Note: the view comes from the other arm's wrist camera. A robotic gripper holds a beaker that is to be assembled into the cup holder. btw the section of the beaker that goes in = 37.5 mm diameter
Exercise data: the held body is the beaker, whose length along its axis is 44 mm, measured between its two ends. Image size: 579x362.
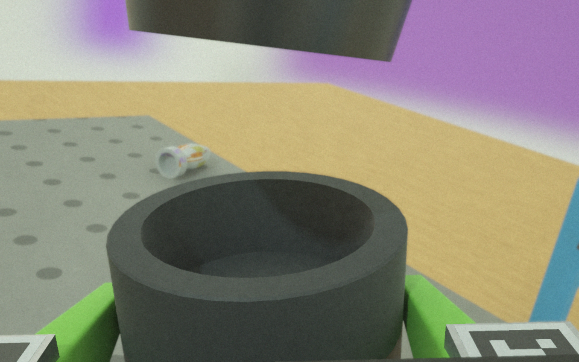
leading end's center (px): (262, 46)
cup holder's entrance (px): (258, 218)
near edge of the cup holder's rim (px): (260, 277)
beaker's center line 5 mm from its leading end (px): (266, 10)
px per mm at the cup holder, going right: 5.6
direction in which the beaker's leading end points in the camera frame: [-0.12, 0.96, 0.24]
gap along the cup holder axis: 31.2 mm
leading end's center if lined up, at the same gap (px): (249, 40)
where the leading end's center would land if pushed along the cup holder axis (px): (270, 238)
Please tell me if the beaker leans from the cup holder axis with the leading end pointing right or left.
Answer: left
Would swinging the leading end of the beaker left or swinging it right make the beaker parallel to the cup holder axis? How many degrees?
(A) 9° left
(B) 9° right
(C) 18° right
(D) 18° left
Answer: B
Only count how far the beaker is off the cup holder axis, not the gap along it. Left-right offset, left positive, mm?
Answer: -1.9 mm
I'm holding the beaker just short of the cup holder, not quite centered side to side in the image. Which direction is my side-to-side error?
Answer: Rightward.
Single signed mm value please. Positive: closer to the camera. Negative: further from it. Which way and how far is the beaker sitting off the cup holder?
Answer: 8.3
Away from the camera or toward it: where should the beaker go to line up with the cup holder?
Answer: Away from it
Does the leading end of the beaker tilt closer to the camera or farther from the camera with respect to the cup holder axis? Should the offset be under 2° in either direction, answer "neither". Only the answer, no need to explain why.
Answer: closer
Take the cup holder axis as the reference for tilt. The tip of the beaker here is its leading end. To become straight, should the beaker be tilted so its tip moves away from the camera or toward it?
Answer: It should be tilted so its tip moves away from the camera.
